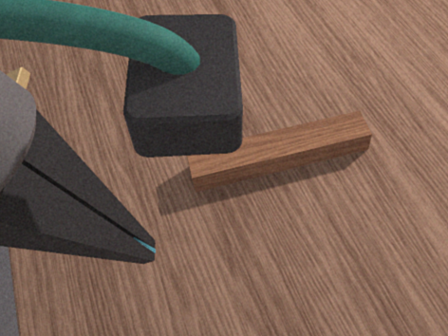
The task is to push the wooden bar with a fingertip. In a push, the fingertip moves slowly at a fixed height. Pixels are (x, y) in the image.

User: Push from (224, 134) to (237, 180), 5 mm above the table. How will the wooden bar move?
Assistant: It slides, and turns counterclockwise by about 25° (seen from above).
